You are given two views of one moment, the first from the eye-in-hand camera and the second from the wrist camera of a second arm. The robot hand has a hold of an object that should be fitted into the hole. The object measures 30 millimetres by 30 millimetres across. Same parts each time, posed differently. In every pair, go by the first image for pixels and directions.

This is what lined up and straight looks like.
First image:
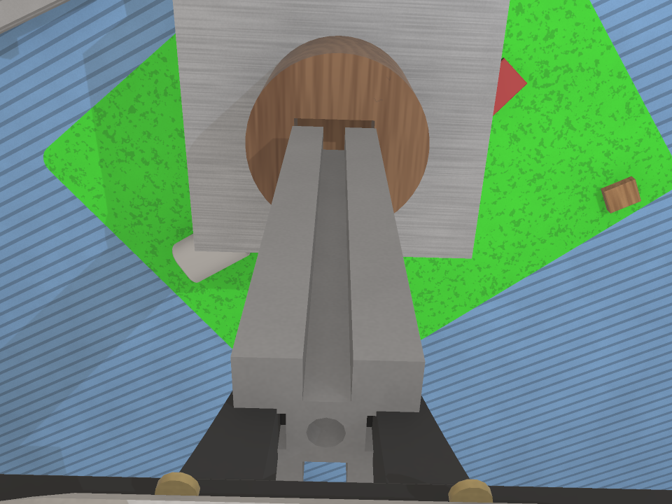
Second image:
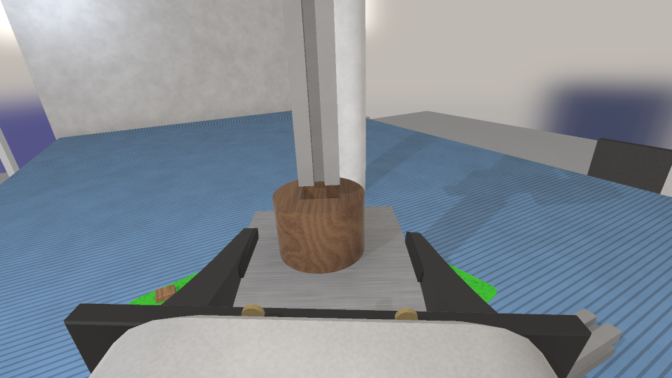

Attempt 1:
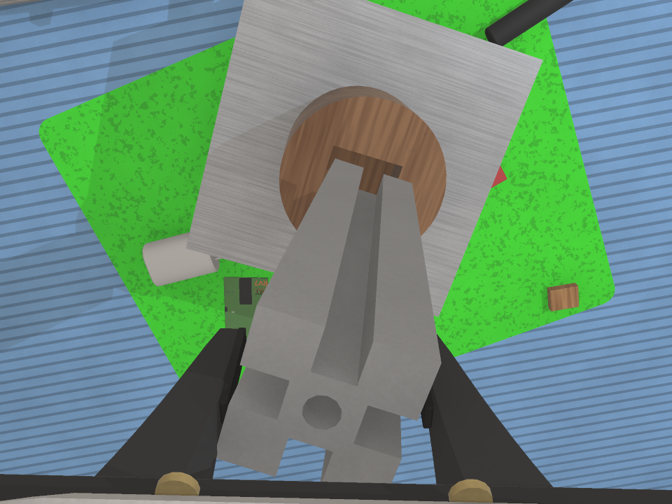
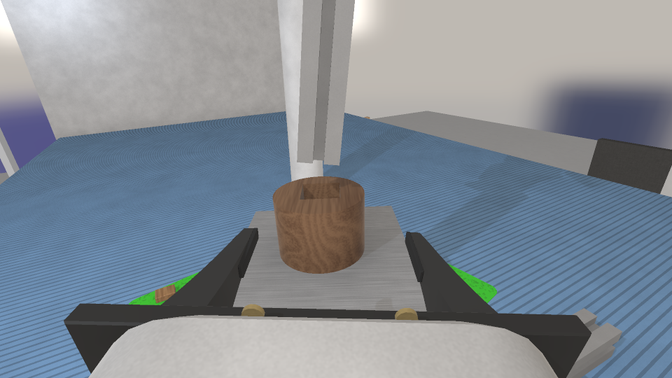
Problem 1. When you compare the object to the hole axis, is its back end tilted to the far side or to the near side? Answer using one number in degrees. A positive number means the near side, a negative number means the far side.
+4
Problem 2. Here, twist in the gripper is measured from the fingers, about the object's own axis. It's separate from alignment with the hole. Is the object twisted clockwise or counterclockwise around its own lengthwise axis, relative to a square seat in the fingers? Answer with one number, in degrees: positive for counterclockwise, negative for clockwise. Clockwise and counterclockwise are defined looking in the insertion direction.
-15
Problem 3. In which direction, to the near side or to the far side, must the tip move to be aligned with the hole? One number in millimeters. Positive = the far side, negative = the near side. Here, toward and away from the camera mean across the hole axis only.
+0.1
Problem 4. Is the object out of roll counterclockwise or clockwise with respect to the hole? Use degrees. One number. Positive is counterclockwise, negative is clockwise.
0

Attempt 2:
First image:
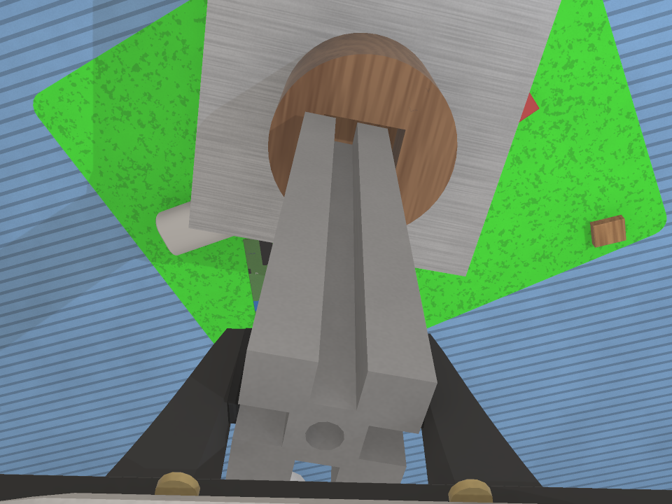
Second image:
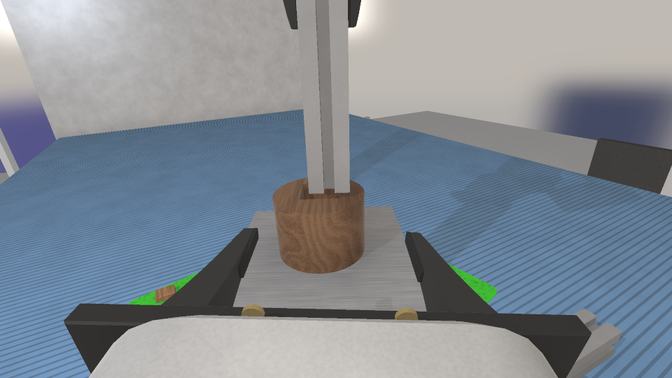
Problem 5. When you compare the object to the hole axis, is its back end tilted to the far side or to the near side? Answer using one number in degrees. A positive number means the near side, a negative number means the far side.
0
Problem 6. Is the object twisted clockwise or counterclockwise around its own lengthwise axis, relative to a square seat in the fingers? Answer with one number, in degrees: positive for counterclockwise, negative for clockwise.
-10
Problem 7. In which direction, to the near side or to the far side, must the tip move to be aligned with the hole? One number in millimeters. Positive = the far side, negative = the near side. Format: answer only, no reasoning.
+2.2
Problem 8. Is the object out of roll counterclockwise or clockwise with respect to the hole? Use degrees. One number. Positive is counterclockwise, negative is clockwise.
-1

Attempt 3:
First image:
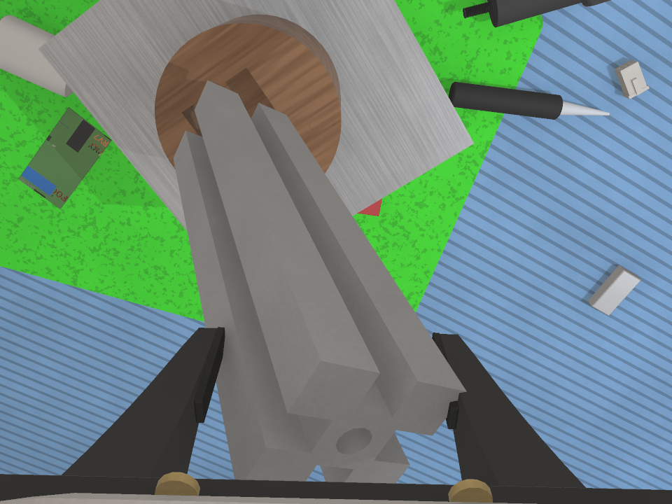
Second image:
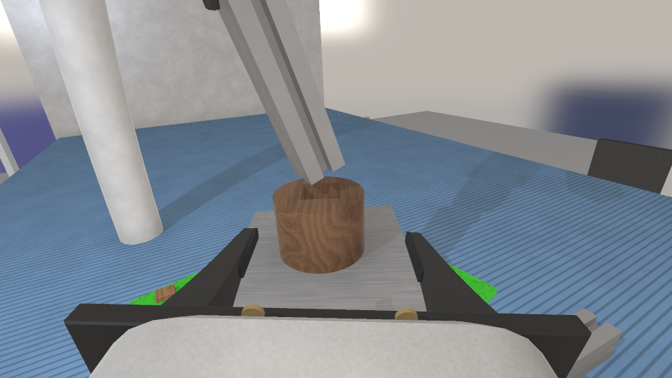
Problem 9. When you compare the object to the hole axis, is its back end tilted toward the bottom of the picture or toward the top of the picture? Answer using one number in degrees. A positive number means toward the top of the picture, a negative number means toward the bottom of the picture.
-9
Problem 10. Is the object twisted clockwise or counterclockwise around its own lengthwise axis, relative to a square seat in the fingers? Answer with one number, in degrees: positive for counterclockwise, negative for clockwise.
-28
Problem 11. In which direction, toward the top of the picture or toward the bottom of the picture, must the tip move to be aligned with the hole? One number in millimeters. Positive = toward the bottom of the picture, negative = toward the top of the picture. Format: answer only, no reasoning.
0.0
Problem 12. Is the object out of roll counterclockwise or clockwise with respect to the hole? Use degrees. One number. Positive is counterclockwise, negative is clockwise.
+29

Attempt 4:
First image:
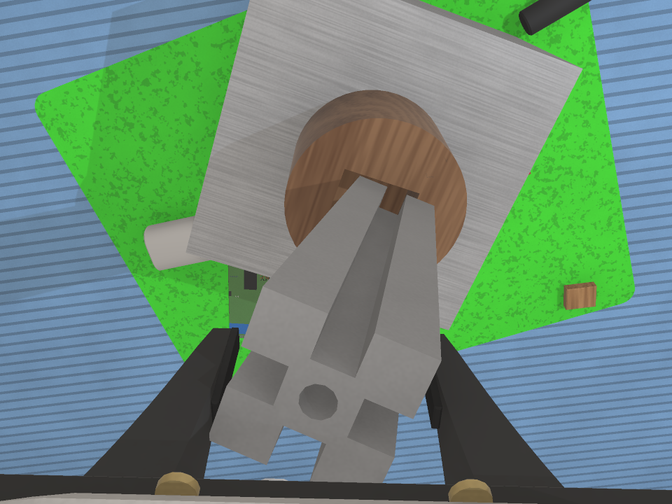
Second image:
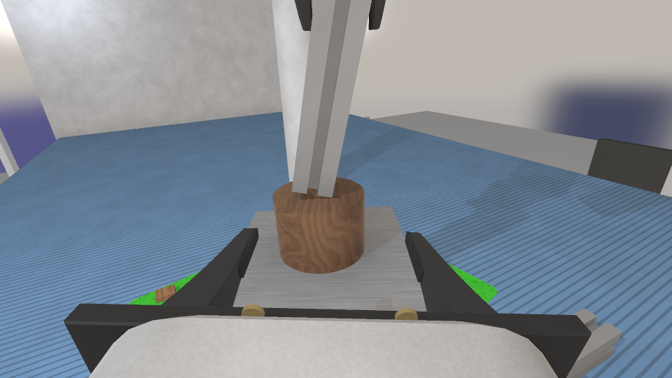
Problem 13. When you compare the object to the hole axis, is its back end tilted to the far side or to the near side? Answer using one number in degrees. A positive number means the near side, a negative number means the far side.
+13
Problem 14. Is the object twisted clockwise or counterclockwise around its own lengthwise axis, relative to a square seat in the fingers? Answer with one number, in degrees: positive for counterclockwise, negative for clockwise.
-19
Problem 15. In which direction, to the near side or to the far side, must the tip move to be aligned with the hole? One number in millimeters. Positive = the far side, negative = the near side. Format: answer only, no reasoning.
-2.8
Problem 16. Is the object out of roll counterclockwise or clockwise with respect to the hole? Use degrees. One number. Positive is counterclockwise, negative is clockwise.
-1

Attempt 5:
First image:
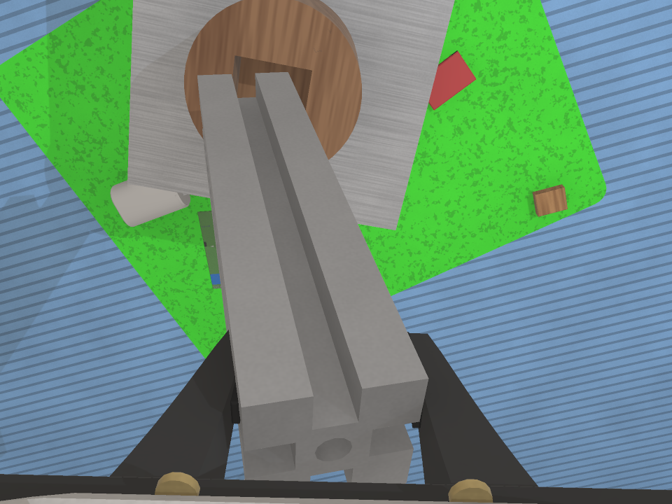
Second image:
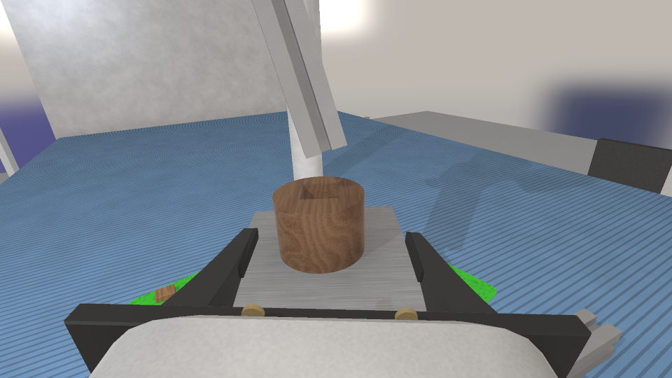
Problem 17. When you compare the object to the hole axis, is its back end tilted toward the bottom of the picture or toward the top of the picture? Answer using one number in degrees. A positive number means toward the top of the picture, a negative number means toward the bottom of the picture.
-11
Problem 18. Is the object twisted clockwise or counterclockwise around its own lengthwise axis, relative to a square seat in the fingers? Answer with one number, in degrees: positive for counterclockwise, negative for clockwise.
-1
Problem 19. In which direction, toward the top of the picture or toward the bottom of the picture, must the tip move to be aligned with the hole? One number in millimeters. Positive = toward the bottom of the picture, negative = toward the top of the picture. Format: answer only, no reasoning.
+2.5
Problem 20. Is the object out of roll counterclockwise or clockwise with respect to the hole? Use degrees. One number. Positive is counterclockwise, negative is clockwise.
+9
